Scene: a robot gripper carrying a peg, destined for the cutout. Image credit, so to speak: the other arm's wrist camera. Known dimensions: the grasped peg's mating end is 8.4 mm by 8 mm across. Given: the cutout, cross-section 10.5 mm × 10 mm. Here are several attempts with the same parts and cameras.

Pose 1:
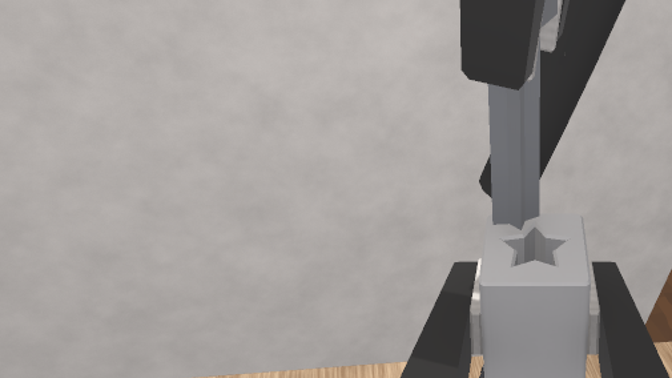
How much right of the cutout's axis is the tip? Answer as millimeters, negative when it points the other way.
-3.5
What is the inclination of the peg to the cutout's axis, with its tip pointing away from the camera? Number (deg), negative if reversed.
-3
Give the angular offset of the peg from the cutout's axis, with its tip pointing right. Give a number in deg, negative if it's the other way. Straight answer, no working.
0
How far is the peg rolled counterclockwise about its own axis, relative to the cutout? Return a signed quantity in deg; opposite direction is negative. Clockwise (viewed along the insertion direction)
-18
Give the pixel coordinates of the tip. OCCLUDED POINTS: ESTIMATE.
[514, 216]

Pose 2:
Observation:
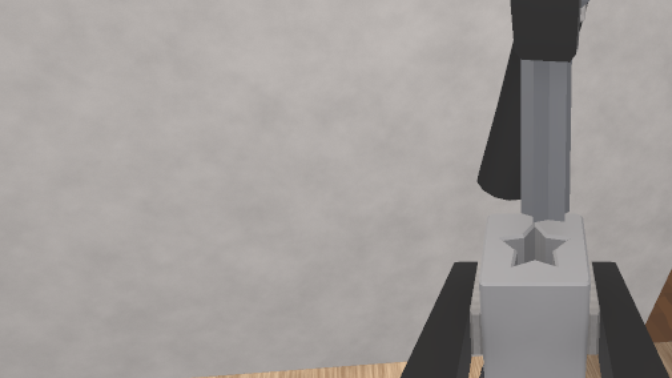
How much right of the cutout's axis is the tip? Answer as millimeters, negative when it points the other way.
+1.8
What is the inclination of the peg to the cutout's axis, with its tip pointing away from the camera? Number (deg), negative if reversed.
-18
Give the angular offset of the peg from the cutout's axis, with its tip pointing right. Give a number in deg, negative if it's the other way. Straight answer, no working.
0
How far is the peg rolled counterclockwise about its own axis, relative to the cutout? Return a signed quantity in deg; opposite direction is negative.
+6
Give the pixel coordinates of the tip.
[546, 214]

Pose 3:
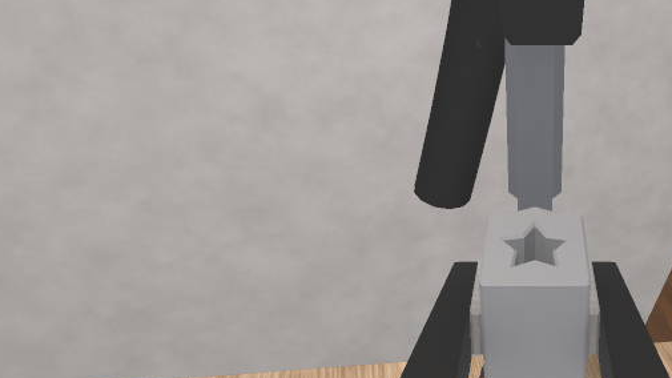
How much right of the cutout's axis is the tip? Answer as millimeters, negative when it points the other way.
0.0
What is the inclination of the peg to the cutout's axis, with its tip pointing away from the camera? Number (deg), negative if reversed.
0
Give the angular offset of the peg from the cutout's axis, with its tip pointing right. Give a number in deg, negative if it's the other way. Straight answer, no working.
0
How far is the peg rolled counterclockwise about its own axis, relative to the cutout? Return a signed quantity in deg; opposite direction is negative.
0
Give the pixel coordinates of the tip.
[534, 197]
